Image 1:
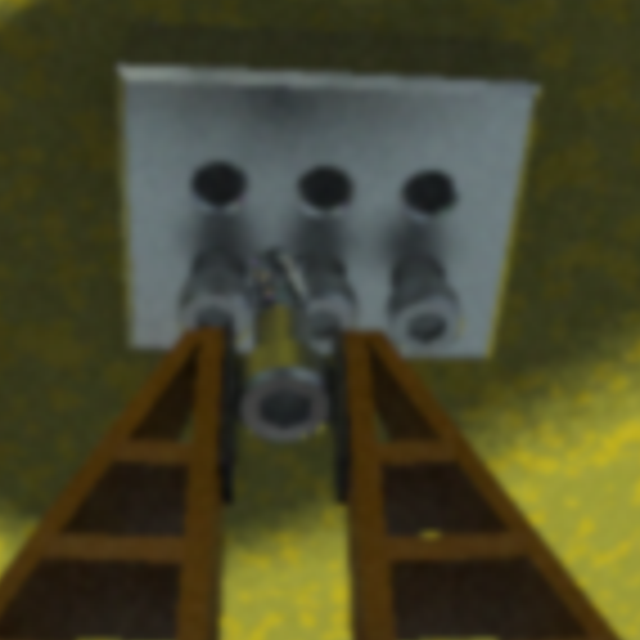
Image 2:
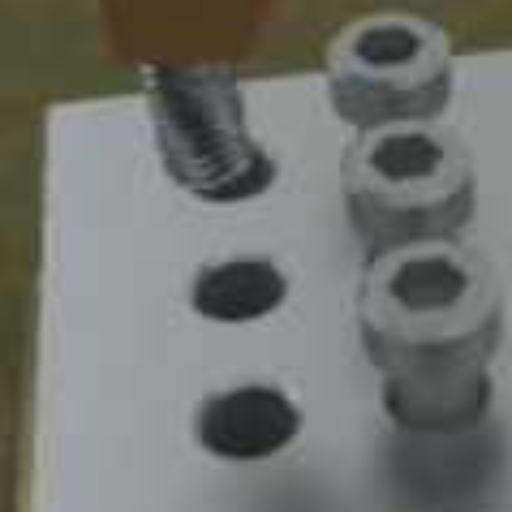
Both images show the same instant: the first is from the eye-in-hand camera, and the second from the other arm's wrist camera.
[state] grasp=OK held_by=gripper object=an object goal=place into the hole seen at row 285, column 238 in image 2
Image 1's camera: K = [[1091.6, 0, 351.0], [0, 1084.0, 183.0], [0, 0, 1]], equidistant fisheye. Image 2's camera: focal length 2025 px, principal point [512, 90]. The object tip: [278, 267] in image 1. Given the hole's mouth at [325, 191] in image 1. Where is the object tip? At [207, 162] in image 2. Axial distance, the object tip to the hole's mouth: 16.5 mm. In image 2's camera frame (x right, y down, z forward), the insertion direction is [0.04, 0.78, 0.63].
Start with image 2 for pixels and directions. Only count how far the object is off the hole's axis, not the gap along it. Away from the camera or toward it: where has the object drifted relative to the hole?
Toward it
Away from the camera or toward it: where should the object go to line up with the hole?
Away from it
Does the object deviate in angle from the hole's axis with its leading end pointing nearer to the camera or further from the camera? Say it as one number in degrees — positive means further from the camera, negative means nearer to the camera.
-2
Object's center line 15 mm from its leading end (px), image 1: [282, 354]
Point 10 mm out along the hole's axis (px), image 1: [327, 237]
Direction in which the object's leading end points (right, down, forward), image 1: [-0.08, -0.50, 0.86]
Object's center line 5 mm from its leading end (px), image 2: [195, 100]
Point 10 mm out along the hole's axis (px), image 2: [221, 180]
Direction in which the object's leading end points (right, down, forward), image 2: [0.06, 0.79, 0.60]
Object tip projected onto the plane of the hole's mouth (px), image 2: [238, 341]
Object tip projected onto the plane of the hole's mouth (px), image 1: [278, 187]
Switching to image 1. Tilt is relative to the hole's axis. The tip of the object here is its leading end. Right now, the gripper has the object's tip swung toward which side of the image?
Left
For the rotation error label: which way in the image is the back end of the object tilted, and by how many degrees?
Right, 2°
